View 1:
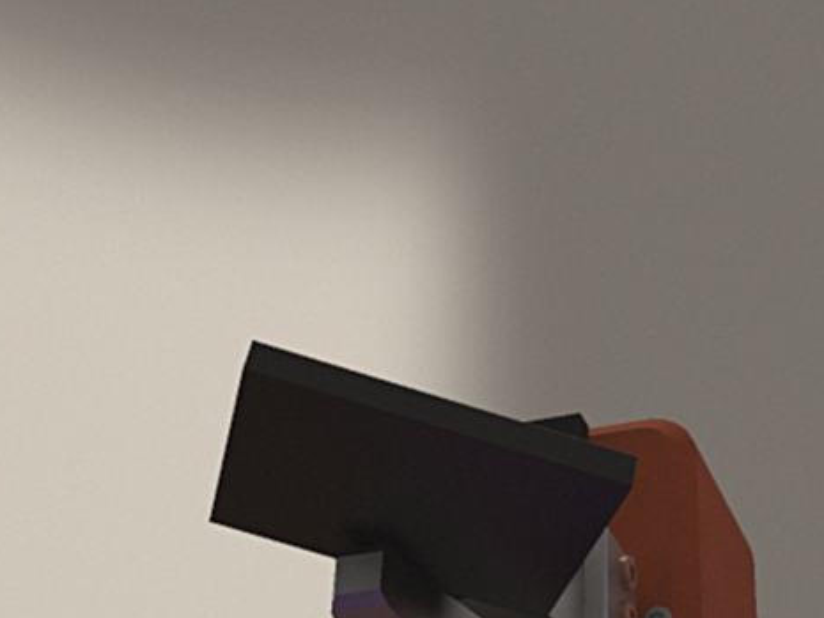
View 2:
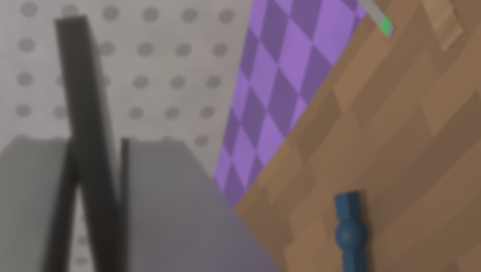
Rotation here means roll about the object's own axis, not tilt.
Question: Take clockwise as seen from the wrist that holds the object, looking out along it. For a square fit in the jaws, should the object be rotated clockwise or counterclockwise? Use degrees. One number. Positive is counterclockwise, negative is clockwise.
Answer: -9
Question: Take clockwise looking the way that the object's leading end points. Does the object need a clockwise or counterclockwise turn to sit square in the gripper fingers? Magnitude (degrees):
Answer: 9° clockwise
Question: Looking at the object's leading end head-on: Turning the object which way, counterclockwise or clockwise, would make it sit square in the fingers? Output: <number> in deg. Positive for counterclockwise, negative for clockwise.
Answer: 9
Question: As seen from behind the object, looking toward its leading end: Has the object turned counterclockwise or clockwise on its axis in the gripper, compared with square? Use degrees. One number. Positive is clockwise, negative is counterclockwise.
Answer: -9
